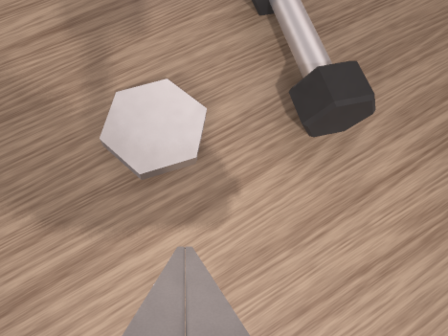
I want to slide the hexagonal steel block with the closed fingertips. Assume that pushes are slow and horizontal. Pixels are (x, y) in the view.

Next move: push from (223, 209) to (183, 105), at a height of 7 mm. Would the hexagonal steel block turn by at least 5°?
Yes
